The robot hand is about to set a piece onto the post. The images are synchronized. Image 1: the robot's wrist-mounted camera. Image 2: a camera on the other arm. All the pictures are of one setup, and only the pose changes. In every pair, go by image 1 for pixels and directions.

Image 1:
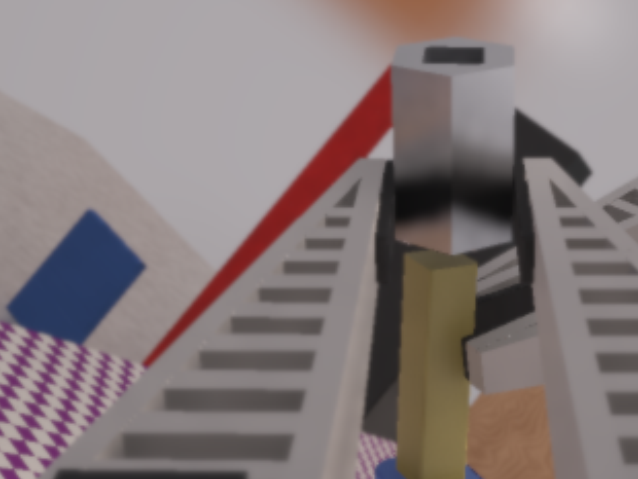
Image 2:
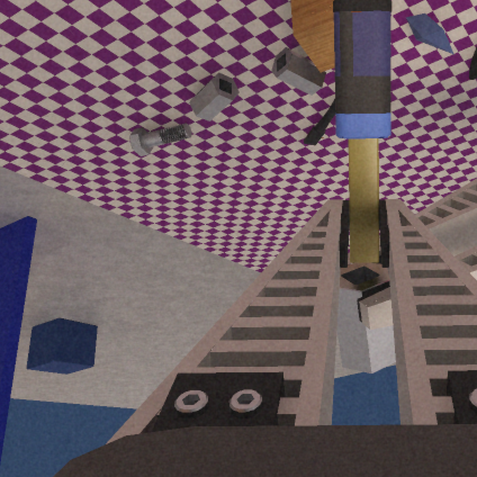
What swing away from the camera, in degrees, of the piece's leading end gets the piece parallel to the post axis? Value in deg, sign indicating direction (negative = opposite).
-9

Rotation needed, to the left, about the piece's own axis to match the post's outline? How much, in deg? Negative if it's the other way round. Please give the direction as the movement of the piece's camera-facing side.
-32

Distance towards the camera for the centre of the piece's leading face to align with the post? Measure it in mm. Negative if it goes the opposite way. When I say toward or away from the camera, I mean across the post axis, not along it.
3.0

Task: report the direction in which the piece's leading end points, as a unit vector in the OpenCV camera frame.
[0.02, 0.93, 0.38]

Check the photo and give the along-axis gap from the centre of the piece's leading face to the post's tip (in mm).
4.8

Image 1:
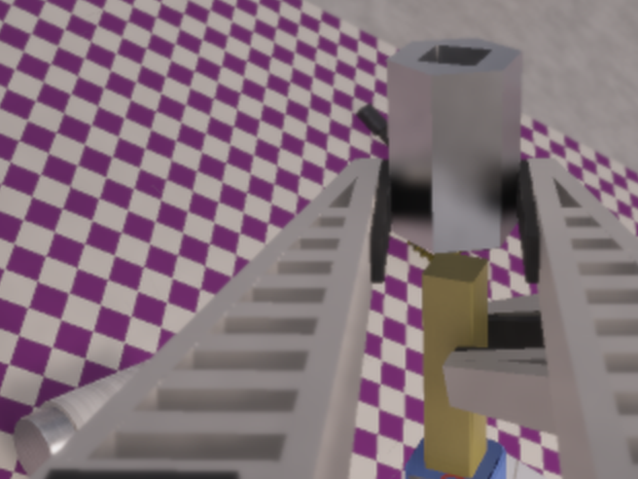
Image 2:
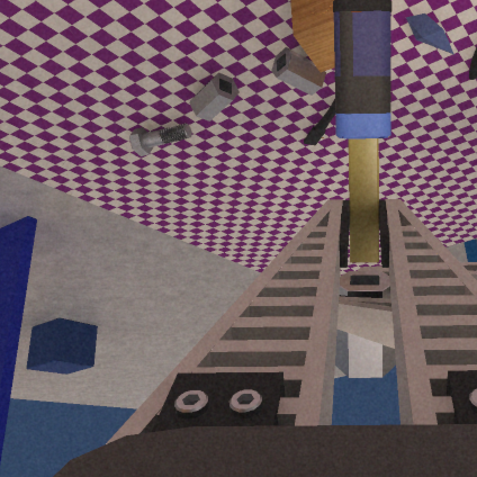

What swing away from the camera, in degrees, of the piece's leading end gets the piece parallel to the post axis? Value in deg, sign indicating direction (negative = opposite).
0

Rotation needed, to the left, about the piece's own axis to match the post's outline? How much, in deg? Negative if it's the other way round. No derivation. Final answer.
0

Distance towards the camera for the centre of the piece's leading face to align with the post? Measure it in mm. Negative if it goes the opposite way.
-0.1

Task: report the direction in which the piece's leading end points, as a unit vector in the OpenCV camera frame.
[0.02, 0.93, 0.38]

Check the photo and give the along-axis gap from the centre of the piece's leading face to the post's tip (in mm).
7.7

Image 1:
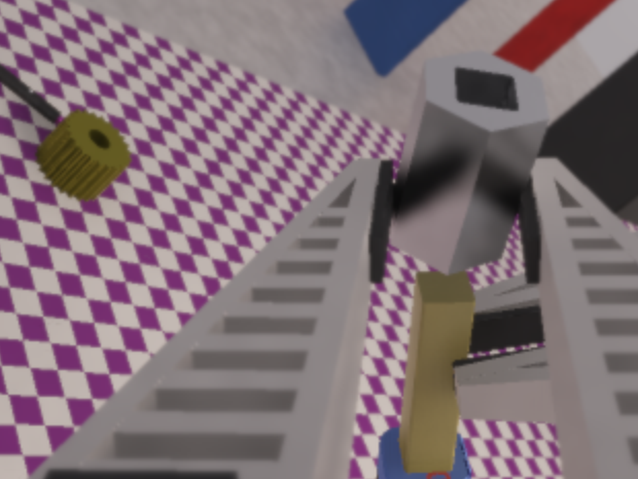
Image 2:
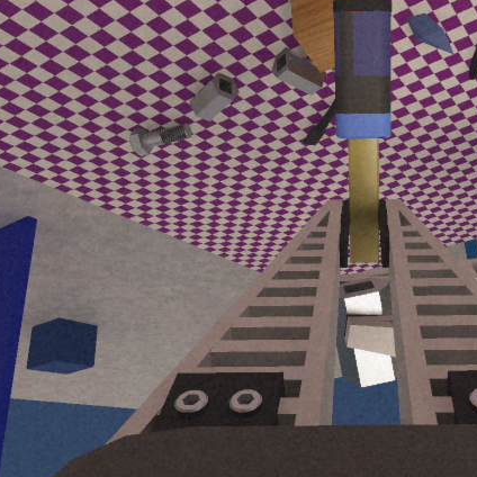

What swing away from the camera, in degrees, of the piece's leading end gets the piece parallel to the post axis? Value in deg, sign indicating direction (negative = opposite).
-8

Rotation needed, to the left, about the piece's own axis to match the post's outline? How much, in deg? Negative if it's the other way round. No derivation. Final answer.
-6

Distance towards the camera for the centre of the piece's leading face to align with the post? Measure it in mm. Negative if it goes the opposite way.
1.8

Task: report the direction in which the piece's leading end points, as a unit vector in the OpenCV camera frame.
[-0.19, 0.76, 0.62]

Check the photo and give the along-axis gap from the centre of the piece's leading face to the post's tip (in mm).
10.4

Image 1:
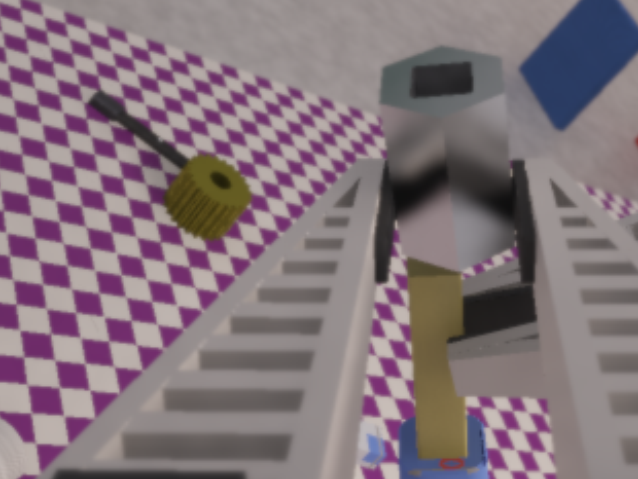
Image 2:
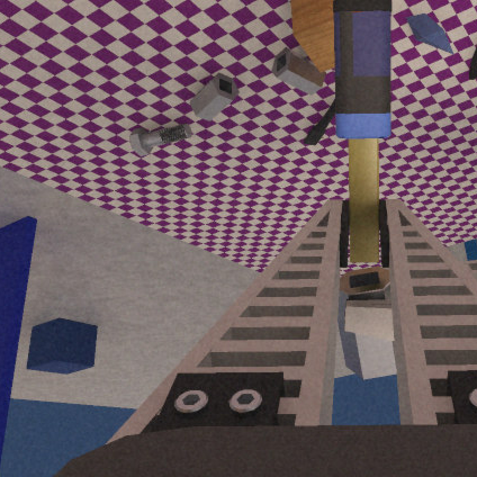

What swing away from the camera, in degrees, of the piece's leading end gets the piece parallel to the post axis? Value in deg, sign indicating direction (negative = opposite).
-9

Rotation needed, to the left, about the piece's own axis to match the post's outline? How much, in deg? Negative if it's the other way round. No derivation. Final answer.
-3

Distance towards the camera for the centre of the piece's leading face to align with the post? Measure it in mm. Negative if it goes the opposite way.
0.2

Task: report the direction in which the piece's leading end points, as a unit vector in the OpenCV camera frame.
[0.11, 0.81, 0.57]

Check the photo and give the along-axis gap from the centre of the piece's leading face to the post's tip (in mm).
5.8

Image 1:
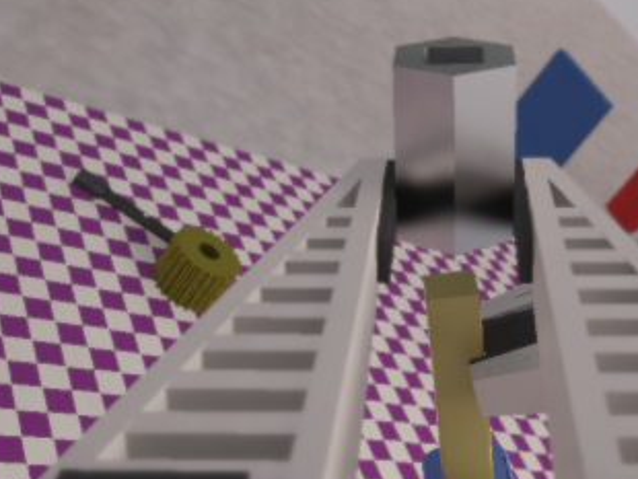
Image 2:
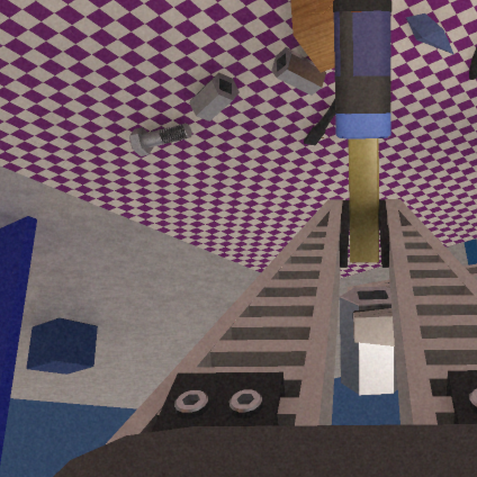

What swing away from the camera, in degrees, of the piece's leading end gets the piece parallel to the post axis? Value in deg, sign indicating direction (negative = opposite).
0

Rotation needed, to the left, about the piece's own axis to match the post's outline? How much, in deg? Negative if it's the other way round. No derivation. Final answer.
-6

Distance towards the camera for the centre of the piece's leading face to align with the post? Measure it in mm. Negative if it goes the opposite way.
-2.5

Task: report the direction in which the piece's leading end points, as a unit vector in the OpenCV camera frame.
[0.02, 0.93, 0.38]

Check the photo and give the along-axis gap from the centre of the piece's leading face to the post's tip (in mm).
12.5
